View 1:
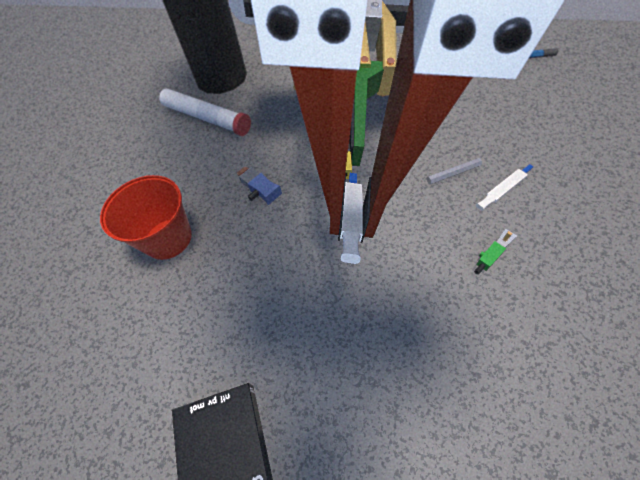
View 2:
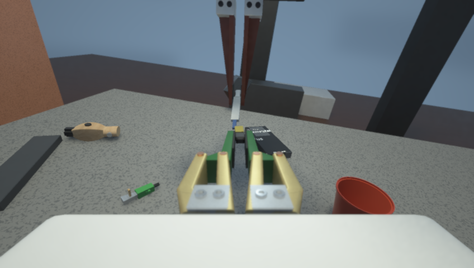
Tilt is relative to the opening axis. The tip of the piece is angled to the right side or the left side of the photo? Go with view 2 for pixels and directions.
It is angled to the left side.

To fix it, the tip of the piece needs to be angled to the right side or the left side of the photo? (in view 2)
It needs to be angled to the right side.

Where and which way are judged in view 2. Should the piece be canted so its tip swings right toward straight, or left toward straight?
Right

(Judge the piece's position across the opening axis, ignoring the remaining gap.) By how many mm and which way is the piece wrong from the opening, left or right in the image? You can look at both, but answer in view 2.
5 mm left

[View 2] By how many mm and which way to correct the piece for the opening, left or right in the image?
5 mm right

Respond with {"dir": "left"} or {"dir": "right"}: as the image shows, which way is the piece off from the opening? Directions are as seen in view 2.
{"dir": "left"}

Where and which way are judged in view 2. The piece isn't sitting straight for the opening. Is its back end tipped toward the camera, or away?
Toward
